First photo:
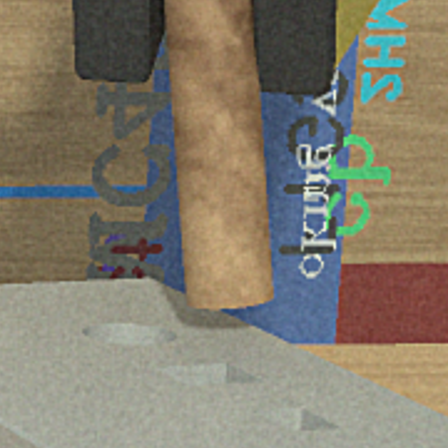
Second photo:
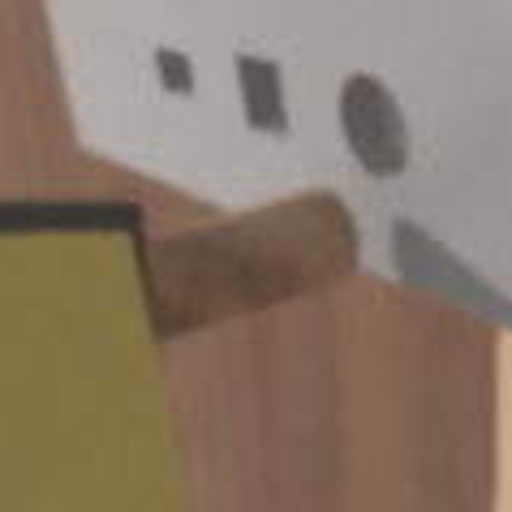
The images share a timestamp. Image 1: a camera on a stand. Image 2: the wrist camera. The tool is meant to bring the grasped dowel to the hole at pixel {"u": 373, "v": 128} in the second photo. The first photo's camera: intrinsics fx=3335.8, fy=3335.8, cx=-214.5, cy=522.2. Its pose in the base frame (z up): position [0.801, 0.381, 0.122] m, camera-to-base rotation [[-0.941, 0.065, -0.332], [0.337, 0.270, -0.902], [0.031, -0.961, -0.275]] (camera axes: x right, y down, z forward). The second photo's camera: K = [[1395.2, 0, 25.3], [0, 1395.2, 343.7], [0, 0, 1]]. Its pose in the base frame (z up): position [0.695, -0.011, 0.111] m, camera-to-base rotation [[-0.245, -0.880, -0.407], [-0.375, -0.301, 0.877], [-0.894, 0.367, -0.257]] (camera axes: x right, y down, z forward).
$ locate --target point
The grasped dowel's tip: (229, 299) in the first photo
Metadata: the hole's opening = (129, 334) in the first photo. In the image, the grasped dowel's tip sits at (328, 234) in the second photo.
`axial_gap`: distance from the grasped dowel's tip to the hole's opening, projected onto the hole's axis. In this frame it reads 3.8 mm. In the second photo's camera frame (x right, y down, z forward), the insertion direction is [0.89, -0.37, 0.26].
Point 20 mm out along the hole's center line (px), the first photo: (141, 136)
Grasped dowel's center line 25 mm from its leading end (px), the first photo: (212, 50)
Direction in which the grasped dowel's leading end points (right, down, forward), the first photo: [0.10, 0.96, 0.25]
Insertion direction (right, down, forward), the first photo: [-0.03, 0.96, 0.28]
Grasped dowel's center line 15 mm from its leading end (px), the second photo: (183, 279)
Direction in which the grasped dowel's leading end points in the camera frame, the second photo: [0.89, -0.28, 0.36]
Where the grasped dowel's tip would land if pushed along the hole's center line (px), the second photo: (364, 219)
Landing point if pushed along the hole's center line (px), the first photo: (227, 337)

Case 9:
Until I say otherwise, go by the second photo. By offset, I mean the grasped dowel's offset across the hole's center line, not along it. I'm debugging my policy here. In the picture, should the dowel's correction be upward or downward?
Upward

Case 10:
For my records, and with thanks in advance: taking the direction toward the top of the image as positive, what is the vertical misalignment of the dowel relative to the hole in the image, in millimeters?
-7.0 mm

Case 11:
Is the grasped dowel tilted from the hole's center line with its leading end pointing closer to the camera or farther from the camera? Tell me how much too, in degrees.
Farther, 6°

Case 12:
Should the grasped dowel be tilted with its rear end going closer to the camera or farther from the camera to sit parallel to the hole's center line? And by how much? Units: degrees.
Farther, 6°

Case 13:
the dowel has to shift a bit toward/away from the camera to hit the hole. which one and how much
toward, 6.9 mm

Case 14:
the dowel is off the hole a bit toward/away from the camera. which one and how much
away, 6.9 mm

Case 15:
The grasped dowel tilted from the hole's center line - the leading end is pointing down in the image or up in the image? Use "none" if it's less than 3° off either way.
Down
